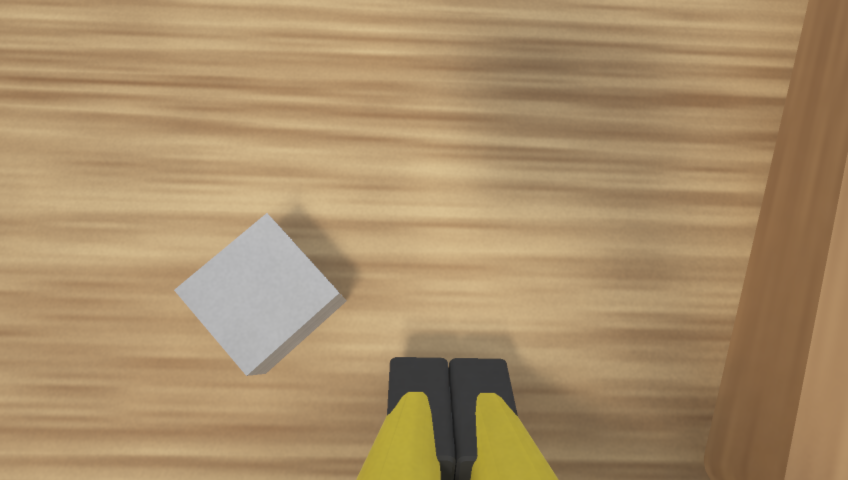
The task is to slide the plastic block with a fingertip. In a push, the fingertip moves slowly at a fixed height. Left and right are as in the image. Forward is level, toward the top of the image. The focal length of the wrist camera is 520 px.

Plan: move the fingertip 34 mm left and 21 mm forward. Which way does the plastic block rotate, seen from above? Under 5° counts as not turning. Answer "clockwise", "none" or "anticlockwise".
anticlockwise

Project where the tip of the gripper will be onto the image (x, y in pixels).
(275, 263)

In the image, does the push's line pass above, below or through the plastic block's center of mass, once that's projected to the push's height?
Above it

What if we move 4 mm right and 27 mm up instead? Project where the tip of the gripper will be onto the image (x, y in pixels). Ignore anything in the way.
(492, 380)
